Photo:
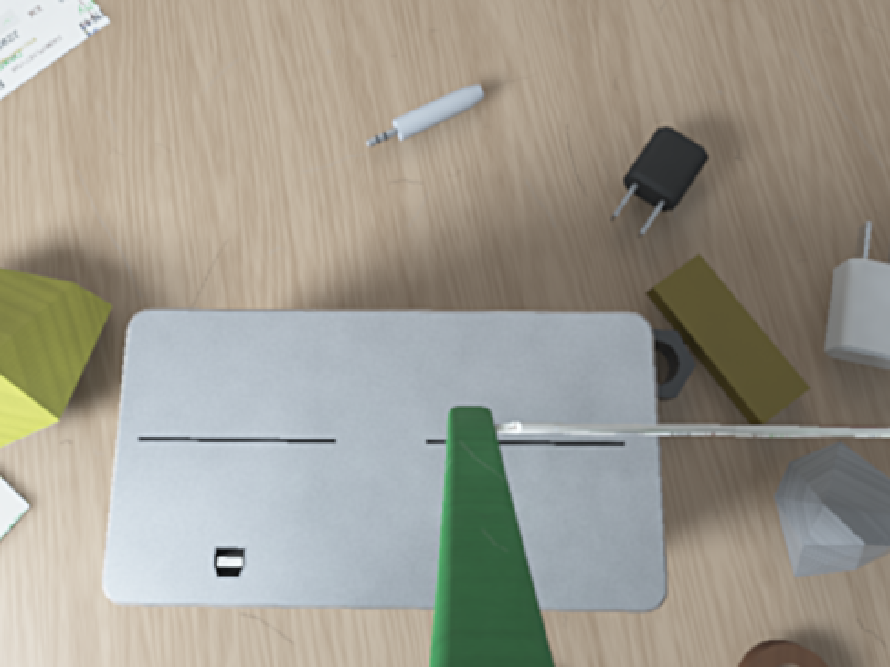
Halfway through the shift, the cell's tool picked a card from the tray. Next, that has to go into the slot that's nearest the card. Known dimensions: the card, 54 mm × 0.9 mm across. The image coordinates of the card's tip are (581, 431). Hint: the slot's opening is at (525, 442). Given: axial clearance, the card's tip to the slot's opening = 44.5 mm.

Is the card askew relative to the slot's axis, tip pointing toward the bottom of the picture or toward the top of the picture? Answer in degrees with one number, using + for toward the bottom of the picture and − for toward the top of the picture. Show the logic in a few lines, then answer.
Tip at (581, 431)
50 mm back along its center line: (660, 431)
If it were straight, that would be at (645, 412)
The difference has a component of 18.2 px toward the bottom of the picture
At about 6.72 px/mm, that's 18.2 / 6.72 = 2.7 mm
Its rear end leans asin(2.7 / 50) = 3° that way, so its tip points toward the top of the picture
=> -3

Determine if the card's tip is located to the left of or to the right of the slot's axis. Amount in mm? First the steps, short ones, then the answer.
Tip at (581, 431), slot at (525, 442)
Gap along the axis ≈ 44.5 mm
Pushed straight in, it lands at (549, 440)
Its miss has a component of 24.8 px to the right
Scale that way ≈ 3.68 px/mm
Offset = 24.8 / 3.68 = 6.7 mm
=> 6.7 mm right

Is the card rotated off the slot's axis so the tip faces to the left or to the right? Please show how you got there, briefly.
Tip at (581, 431)
50 mm back along its center line: (660, 431)
If it were straight, that would be at (645, 412)
The difference has a component of 14.1 px to the right
At about 6.66 px/mm, that's 14.1 / 6.66 = 2.1 mm
Its rear end leans asin(2.1 / 50) = 2° that way, so its tip points to the left
=> left
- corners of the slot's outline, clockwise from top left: (429, 439), (621, 441), (621, 446), (429, 444)
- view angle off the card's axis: 13°
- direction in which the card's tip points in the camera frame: [-0.03, 0.17, 0.98]
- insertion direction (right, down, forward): [0.01, 0.22, 0.97]
